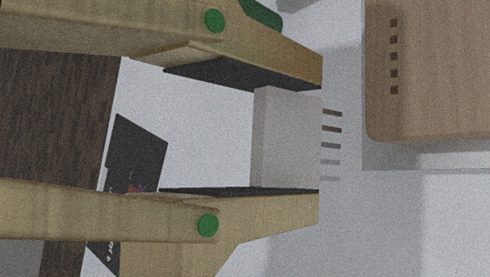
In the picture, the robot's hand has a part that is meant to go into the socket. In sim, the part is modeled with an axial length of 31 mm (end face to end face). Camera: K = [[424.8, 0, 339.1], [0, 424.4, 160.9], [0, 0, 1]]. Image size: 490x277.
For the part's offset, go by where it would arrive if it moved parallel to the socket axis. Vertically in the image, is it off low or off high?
Low
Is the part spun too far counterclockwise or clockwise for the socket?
Clockwise
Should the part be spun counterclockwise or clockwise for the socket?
Counterclockwise
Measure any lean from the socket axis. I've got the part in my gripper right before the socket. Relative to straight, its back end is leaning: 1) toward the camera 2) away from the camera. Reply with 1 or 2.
2
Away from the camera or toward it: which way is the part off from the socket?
away
